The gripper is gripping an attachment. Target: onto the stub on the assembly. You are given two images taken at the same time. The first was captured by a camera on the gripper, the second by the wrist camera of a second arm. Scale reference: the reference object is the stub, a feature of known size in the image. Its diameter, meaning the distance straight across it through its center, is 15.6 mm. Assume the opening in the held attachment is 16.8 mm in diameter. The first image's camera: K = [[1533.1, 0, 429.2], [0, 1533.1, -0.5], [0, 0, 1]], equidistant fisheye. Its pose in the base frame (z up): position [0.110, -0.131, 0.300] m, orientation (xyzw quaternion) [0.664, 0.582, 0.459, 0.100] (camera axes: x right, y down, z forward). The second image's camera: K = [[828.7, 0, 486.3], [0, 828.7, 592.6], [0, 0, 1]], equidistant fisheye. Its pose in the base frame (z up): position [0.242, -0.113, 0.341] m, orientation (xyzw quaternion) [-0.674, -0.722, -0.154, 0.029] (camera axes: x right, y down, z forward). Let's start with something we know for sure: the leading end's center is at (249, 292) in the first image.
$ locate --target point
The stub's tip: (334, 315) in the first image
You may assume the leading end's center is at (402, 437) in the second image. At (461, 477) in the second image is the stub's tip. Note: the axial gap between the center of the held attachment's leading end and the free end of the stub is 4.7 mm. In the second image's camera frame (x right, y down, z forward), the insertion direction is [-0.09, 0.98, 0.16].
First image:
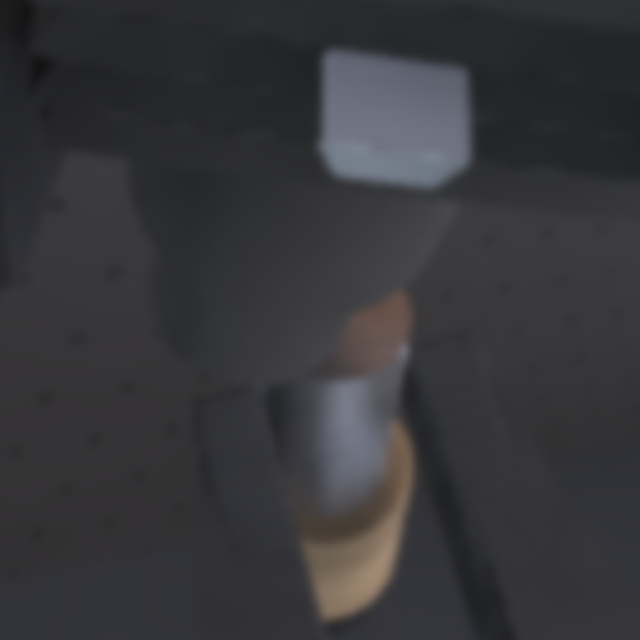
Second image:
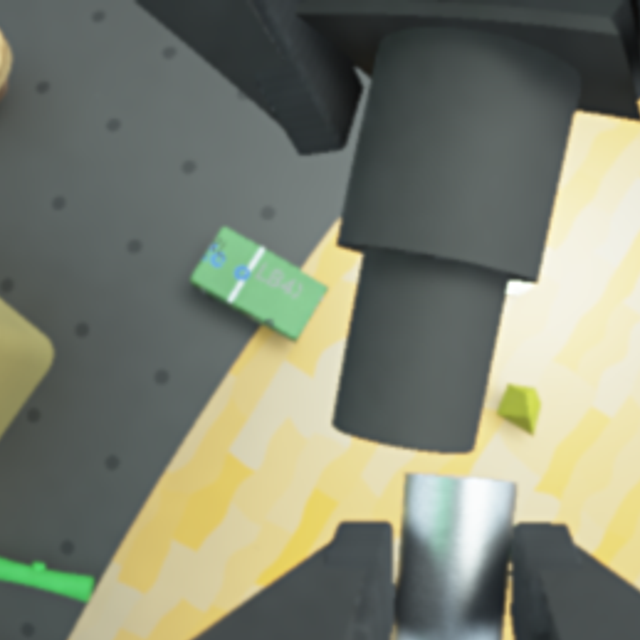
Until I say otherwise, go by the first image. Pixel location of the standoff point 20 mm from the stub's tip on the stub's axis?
(345, 202)

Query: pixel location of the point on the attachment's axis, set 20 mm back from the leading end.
(281, 198)

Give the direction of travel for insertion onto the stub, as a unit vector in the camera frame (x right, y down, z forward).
[-0.10, 0.68, 0.73]

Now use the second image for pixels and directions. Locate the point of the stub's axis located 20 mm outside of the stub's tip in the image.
(474, 331)

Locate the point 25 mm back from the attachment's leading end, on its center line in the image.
(437, 259)

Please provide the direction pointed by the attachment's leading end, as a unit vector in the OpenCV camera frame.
[-0.20, 0.93, 0.30]

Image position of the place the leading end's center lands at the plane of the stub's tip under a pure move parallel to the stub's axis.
(400, 471)

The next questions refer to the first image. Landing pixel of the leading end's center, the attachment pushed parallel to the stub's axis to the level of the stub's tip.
(249, 317)

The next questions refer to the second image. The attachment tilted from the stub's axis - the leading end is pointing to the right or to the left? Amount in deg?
5.8 degrees left

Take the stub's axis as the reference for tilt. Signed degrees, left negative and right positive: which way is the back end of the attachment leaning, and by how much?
+5.8°

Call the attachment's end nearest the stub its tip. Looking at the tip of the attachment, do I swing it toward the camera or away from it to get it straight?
Toward

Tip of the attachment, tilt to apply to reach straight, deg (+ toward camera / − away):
9.0°

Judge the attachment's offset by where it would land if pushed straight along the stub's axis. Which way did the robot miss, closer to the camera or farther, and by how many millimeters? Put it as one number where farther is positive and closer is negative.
+2.0 mm

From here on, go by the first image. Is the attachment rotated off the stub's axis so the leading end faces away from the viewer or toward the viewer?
Away

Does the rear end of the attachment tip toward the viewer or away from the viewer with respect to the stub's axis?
Toward
